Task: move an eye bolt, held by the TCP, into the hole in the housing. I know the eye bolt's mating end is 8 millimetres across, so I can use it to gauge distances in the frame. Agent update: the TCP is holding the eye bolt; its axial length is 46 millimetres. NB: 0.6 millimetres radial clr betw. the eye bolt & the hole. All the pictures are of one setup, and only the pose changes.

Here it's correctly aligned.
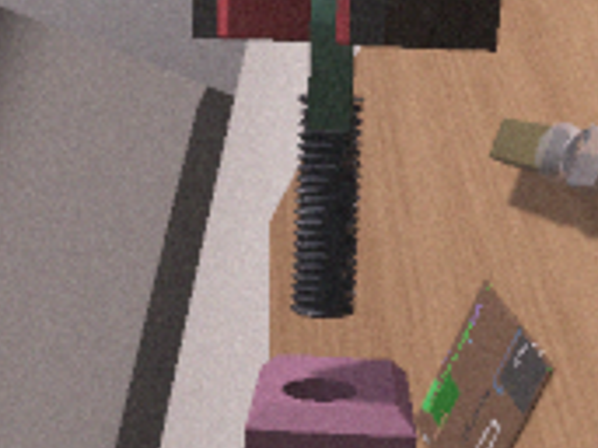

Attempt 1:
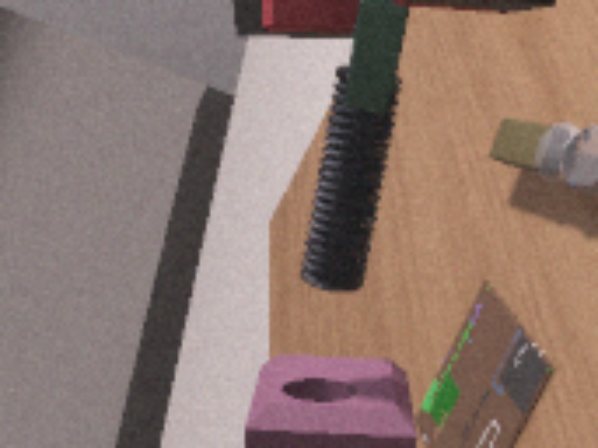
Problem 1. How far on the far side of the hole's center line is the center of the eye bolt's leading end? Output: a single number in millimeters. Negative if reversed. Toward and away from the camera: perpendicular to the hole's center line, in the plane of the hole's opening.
1.8

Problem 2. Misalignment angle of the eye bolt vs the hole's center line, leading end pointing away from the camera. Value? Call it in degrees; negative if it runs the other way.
9
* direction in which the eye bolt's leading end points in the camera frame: [-0.16, 0.94, 0.28]

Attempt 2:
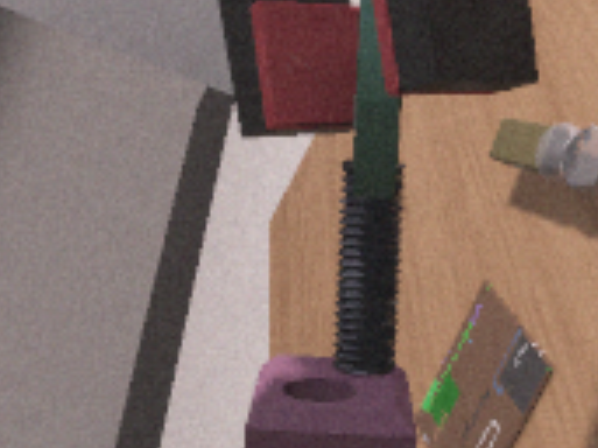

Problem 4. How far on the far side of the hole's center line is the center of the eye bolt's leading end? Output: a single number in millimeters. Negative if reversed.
4.0

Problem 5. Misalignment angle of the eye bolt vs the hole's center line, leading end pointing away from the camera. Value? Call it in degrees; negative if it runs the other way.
0
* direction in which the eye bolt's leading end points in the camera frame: [-0.04, 0.99, 0.14]

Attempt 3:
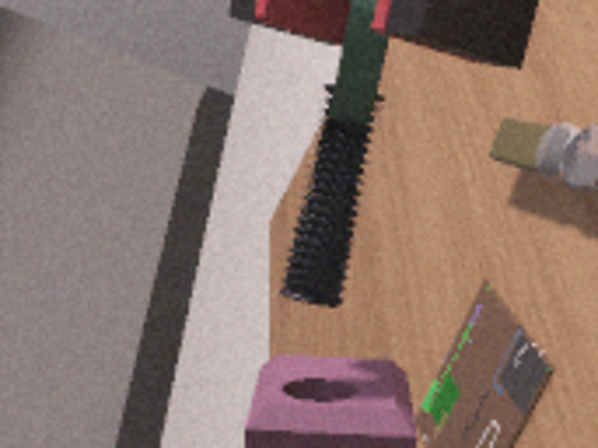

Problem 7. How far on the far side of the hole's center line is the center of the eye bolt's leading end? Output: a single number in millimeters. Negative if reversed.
1.2

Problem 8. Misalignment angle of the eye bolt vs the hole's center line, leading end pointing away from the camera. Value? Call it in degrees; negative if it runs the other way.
-5
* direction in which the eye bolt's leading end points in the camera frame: [-0.21, 0.98, 0.05]

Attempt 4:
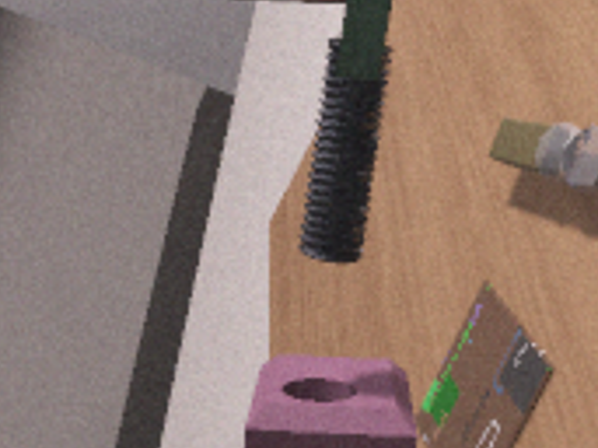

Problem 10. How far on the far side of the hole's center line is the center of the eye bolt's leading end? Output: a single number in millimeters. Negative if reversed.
2.8

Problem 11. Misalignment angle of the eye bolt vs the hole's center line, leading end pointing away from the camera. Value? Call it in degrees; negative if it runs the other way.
6
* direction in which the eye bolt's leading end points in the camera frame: [-0.14, 0.96, 0.24]

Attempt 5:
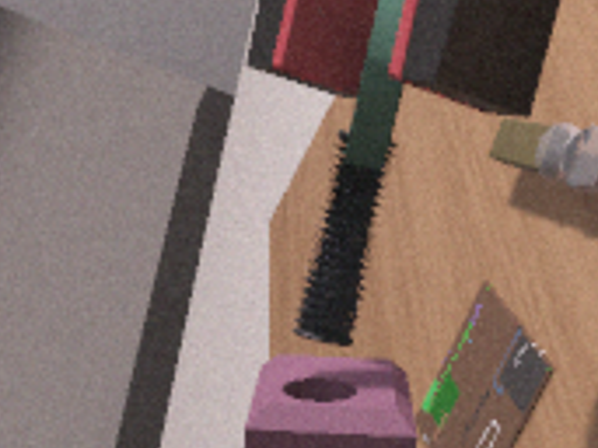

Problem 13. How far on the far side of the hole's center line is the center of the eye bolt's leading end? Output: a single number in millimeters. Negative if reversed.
4.4

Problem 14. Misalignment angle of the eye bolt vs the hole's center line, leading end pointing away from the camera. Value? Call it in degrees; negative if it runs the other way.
-9
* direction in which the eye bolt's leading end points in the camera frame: [-0.22, 0.97, -0.01]
